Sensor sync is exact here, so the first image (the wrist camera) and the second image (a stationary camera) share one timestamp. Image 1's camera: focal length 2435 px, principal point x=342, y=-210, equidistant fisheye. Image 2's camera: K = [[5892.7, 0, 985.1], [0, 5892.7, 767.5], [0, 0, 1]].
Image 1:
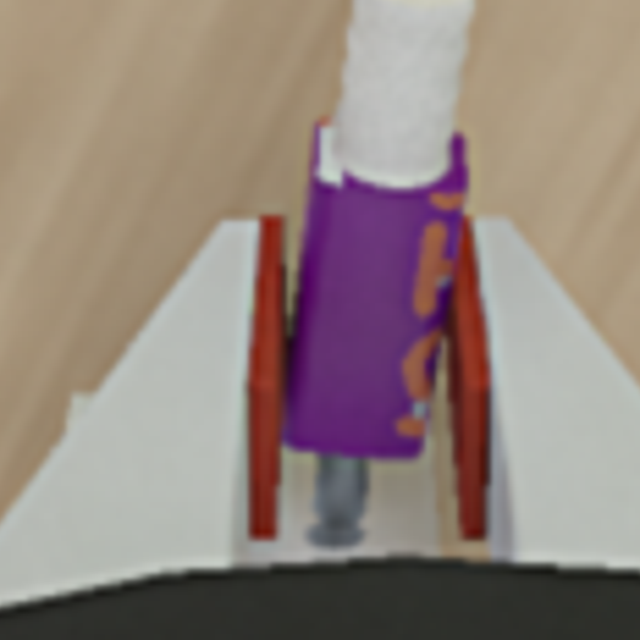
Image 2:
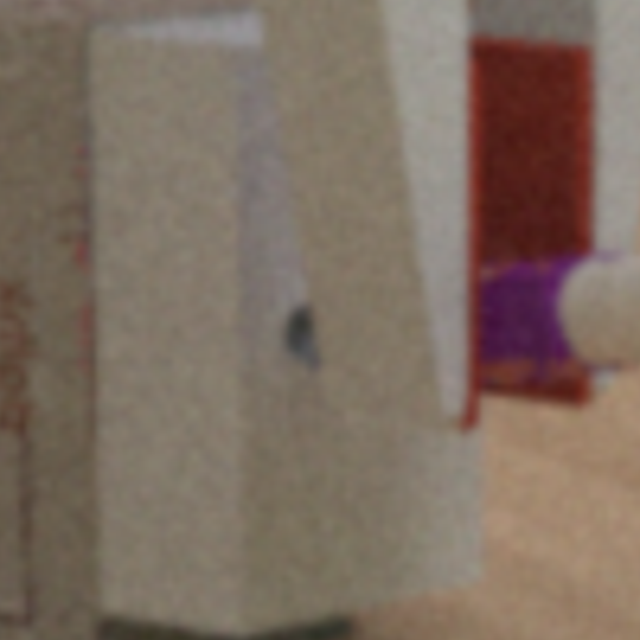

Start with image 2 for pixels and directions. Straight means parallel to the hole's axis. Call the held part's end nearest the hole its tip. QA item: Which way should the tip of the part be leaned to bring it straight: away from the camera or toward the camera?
The tip should be leaned 8.7° toward the camera.

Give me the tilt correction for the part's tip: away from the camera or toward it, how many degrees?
Toward the camera, 8.7°

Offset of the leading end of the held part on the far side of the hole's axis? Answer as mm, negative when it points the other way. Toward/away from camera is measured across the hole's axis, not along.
-0.1

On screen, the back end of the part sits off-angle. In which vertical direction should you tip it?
Down

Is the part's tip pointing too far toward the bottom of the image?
Yes
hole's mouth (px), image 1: x=334, y=534
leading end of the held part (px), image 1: x=338, y=510
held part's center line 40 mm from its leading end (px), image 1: x=401, y=83
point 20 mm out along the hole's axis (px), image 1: x=334, y=310
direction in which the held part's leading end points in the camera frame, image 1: [-0.11, 0.91, 0.40]
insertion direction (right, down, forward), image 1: [0.00, 0.98, 0.22]
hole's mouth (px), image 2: x=304, y=333
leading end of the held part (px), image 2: x=318, y=344
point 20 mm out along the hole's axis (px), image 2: x=488, y=358
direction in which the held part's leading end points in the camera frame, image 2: [-0.74, 0.02, 0.68]
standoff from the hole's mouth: 1.8 mm
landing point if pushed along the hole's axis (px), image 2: x=302, y=342
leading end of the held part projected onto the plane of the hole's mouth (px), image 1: x=338, y=530
